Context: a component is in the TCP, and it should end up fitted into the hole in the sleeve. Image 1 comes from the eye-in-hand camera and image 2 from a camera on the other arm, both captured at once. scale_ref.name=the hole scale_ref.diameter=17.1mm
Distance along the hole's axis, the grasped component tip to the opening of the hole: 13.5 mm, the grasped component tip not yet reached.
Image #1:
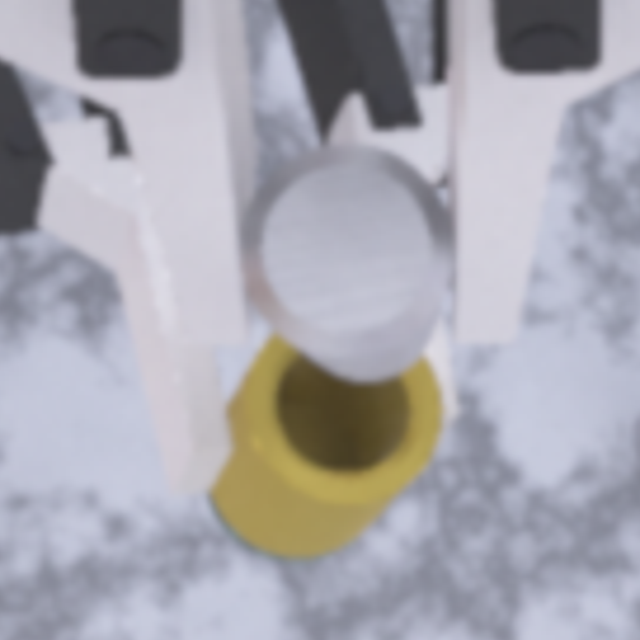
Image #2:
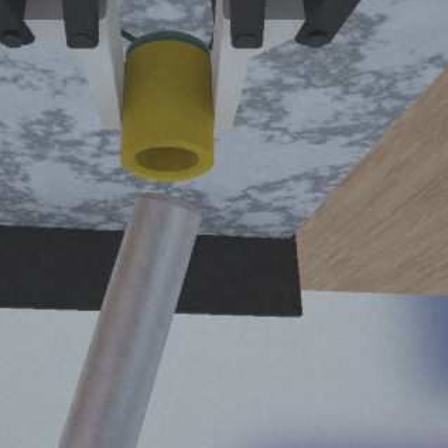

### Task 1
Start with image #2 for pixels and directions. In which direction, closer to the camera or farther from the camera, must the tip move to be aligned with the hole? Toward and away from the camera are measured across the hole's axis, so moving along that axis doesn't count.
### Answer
farther
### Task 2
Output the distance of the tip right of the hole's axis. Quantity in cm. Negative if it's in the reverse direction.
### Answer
0.09
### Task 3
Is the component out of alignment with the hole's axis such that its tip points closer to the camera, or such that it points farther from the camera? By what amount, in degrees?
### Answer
14 degrees closer
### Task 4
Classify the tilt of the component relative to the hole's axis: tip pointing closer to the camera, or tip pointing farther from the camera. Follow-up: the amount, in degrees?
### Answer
14 degrees closer
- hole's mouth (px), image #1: (345, 403)
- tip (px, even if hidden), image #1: (366, 310)
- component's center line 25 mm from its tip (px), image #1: (362, 297)
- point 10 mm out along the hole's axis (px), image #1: (363, 379)
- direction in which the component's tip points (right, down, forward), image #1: [0.01, 0.08, 1.00]
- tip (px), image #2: (170, 200)
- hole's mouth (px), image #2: (167, 163)
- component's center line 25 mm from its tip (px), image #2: (140, 302)
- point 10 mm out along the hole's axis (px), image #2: (166, 198)
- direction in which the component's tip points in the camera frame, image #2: [0.28, -0.93, 0.25]
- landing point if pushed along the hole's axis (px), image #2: (170, 151)
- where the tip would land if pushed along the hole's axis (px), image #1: (342, 345)
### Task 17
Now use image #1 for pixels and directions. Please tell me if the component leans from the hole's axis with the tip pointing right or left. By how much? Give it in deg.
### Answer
13 degrees right
